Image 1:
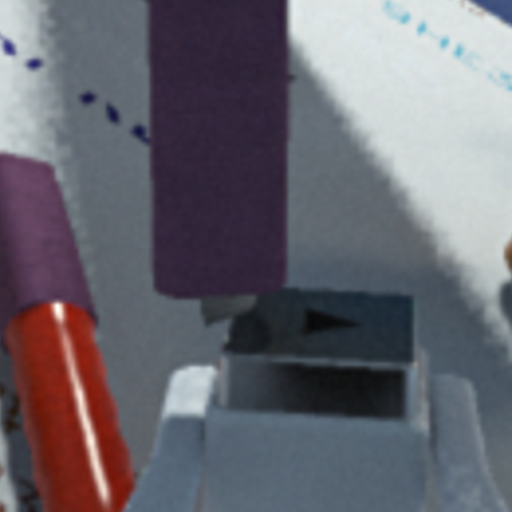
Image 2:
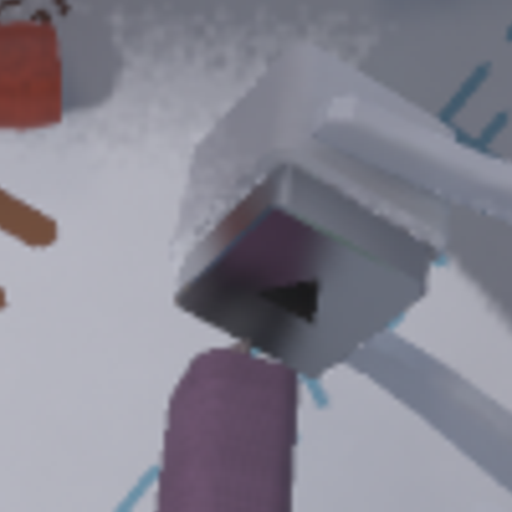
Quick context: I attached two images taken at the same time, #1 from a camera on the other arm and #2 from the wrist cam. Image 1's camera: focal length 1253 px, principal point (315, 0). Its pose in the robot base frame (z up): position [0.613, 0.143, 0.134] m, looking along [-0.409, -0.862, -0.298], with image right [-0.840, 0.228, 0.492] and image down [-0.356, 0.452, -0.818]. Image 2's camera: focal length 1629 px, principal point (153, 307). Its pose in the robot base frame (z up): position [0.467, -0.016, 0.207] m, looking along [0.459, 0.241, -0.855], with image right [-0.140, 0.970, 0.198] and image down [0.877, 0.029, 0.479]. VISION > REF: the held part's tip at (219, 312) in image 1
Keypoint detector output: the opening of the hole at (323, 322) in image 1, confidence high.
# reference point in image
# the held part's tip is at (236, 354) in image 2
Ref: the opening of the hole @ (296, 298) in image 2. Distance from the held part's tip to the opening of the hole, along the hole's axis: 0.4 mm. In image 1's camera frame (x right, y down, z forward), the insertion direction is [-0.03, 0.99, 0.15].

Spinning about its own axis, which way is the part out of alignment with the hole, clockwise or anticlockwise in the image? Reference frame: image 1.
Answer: It's out anticlockwise.
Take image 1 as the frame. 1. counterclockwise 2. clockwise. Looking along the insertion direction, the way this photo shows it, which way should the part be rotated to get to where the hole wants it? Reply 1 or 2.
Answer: 2
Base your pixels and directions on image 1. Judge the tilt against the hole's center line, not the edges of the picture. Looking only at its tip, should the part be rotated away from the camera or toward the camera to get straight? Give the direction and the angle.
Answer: Toward the camera, 5.1°
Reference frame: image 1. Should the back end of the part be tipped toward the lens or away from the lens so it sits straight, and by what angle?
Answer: Away from the lens, 5.1°
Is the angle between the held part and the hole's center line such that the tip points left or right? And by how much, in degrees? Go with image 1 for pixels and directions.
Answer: Right, 0.9 degrees
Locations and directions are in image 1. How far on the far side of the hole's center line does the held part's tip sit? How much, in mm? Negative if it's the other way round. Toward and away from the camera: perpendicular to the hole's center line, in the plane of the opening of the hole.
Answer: 1
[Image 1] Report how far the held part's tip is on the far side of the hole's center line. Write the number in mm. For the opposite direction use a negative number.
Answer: 1
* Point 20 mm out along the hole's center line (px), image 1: (329, 147)
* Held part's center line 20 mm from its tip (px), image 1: (218, 144)
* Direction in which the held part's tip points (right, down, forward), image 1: [-0.02, 0.97, 0.24]
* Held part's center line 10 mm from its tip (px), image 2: (229, 431)
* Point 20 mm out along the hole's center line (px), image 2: (270, 452)
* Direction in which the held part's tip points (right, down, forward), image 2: [0.11, -0.79, 0.60]
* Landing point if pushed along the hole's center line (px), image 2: (237, 351)
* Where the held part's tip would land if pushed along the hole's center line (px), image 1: (218, 316)
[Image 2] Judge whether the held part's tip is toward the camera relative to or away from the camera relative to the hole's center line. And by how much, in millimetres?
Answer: Away, 10 mm
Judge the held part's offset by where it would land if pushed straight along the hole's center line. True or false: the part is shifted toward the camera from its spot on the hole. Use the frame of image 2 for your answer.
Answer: False
